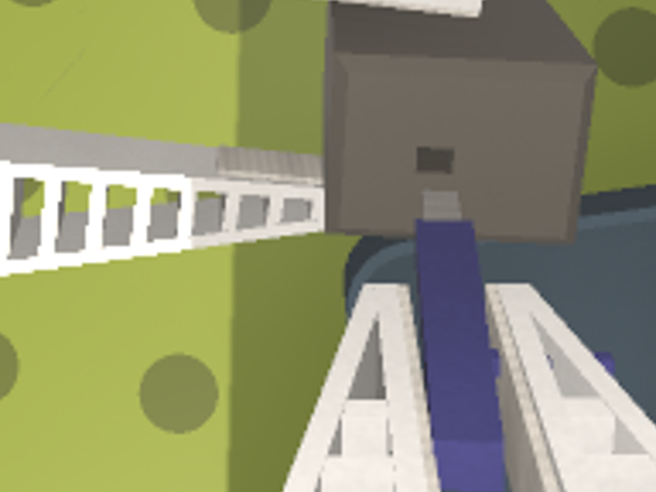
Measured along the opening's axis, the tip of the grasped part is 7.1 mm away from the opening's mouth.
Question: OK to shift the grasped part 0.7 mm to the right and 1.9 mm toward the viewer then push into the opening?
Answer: No. Tilt the grasped part's back end 3° to the right and 8° away from the viewer, pivoting on its leading end. Roll it 4° clockwise, as seen from its back end. Then make that move, and slide it straight in.

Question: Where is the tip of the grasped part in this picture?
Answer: (439, 201)

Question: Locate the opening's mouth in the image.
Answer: (435, 160)

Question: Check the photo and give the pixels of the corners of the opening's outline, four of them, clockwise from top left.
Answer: (417, 147), (454, 148), (452, 173), (415, 172)

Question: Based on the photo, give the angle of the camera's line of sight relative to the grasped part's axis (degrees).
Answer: 19

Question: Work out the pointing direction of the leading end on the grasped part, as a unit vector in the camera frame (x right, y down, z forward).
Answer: [0.09, -0.17, 0.98]

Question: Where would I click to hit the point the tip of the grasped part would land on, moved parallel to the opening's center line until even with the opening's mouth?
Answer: (433, 175)

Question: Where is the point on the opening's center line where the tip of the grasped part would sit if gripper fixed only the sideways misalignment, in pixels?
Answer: (441, 185)
